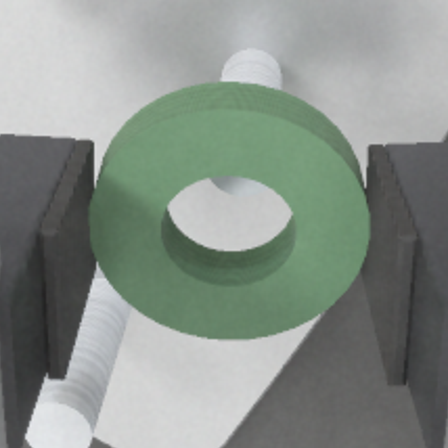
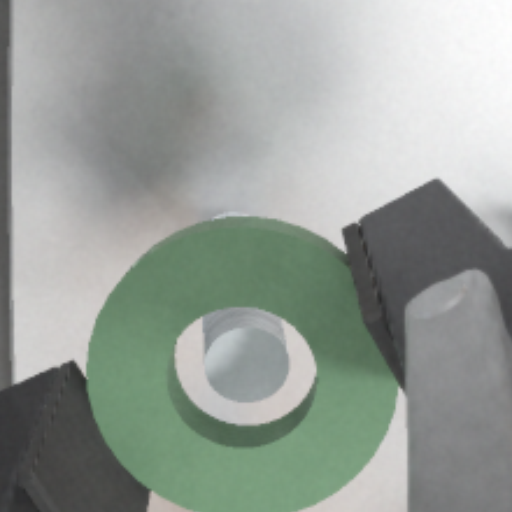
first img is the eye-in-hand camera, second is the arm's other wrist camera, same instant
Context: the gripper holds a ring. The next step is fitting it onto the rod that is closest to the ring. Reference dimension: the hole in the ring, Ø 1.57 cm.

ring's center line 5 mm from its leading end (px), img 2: (243, 371)
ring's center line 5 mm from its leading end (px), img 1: (229, 220)
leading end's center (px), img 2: (246, 359)
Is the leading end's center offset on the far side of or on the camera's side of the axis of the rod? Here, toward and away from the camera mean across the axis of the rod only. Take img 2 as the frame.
camera's side
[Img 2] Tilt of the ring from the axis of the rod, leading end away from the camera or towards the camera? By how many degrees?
away, 10°
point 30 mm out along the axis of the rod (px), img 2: (263, 498)
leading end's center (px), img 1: (230, 199)
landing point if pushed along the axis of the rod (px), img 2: (243, 338)
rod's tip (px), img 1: (243, 160)
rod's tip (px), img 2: (247, 365)
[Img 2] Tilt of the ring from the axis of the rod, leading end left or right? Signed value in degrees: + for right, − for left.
5
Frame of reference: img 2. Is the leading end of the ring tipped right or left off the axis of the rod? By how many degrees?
right, 5°
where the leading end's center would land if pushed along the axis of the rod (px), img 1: (232, 183)
